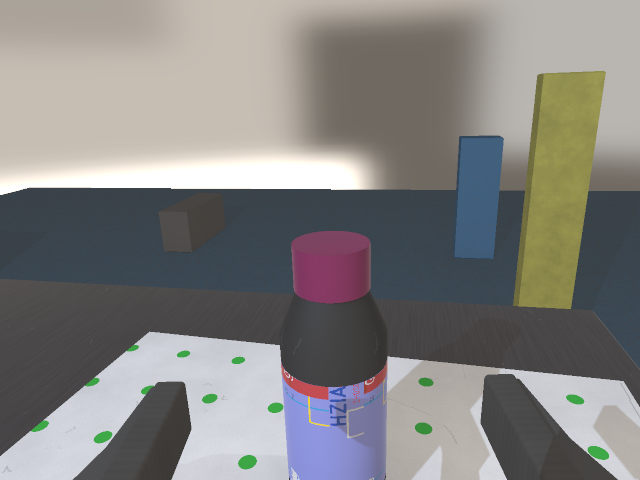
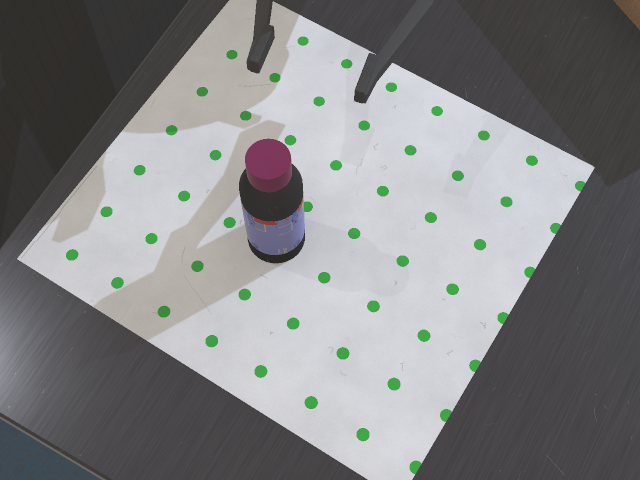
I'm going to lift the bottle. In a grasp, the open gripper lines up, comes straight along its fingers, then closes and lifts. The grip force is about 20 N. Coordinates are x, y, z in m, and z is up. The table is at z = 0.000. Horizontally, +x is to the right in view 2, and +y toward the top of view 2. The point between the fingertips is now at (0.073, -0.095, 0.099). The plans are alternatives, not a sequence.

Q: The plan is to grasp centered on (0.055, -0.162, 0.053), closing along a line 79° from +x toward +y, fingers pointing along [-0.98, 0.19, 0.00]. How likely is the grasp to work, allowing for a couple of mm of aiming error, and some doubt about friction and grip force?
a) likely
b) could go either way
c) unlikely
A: a

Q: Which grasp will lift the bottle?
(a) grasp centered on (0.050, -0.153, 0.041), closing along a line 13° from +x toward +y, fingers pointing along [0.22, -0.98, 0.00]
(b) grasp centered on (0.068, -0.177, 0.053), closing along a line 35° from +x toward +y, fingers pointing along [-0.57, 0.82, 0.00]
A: (a)

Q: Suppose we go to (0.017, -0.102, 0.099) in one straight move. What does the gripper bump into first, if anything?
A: Nothing

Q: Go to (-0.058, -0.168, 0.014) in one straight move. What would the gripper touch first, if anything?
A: The bottle

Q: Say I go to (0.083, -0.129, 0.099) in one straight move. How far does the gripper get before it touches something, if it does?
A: All the way

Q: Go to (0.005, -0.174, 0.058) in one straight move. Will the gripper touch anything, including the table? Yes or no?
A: Yes
